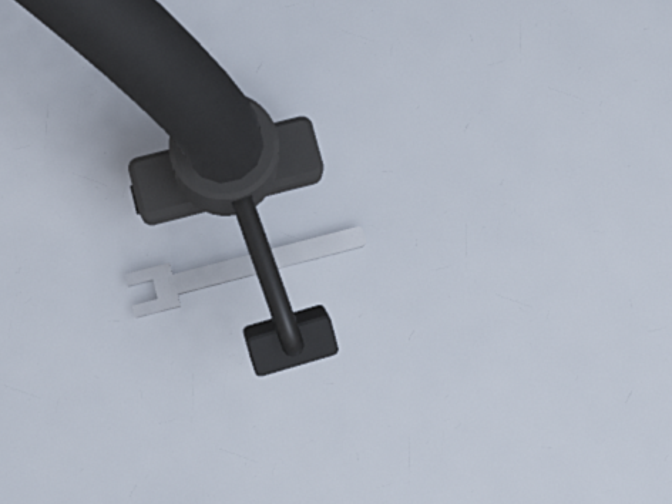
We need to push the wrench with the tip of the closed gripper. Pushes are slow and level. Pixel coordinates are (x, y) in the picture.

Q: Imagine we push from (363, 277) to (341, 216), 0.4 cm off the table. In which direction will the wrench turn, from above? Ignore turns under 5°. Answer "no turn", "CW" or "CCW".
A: CCW
